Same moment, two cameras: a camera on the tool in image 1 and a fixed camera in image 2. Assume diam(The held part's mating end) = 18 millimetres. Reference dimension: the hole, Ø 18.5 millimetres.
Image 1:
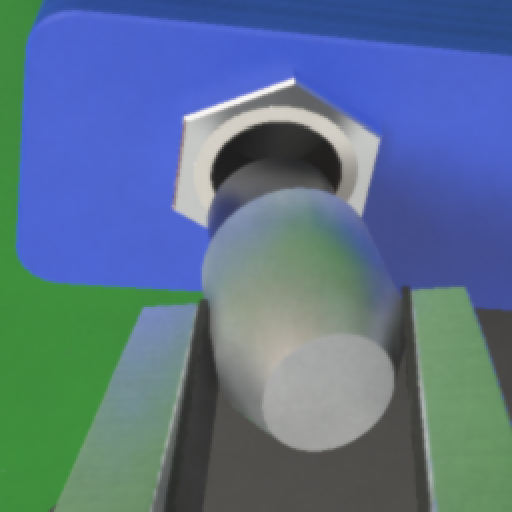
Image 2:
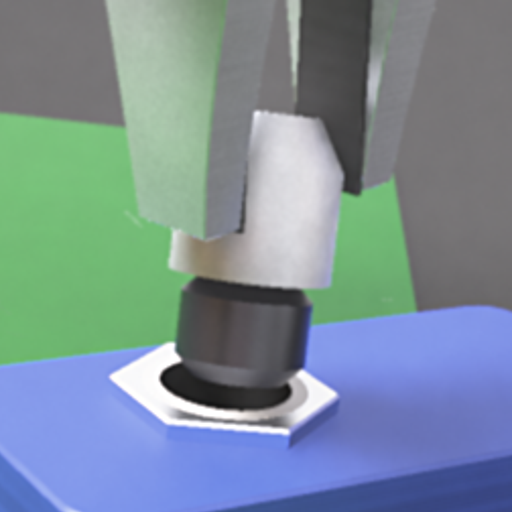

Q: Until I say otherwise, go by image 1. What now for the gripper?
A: Swing the held part's back end 10° left and 10° farther from the camera, pivoting on its tip. Shift the held part 1.2 mm right and 3.3 mm closer to the camera. Then push it straight in.
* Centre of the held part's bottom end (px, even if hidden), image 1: (269, 205)
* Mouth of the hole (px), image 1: (276, 174)
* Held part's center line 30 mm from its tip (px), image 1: (316, 353)
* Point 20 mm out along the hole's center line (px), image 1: (279, 286)
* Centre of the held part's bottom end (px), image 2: (237, 378)
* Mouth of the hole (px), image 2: (225, 384)
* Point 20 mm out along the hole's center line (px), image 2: (241, 246)
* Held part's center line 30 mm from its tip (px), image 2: (263, 157)
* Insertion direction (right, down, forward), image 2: [-0.11, 0.95, 0.29]
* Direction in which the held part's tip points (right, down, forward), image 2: [-0.12, 0.99, 0.05]
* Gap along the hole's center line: 2.4 mm
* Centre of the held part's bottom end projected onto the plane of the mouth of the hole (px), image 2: (235, 394)
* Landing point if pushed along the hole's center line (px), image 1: (268, 193)
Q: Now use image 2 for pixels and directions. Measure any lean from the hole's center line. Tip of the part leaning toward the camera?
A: Yes
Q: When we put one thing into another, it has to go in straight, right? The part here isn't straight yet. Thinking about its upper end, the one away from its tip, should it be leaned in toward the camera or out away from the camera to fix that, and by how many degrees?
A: In toward the camera, 14 degrees.
